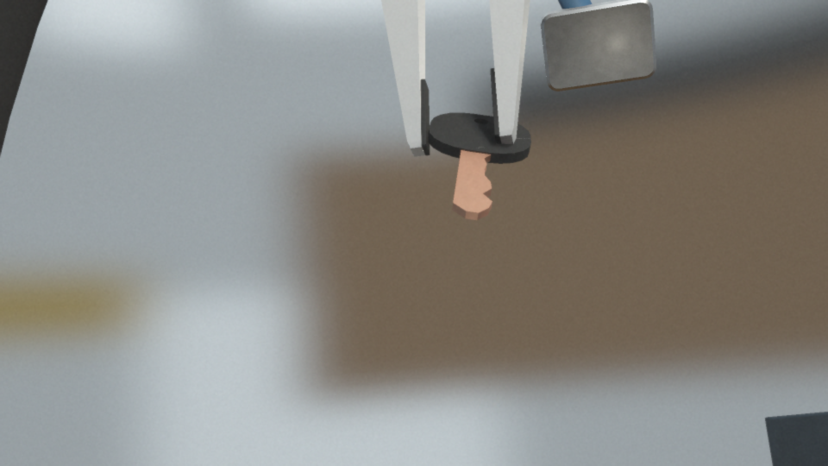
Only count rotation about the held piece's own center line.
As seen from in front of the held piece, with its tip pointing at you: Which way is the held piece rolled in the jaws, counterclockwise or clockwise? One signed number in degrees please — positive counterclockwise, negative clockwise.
-17
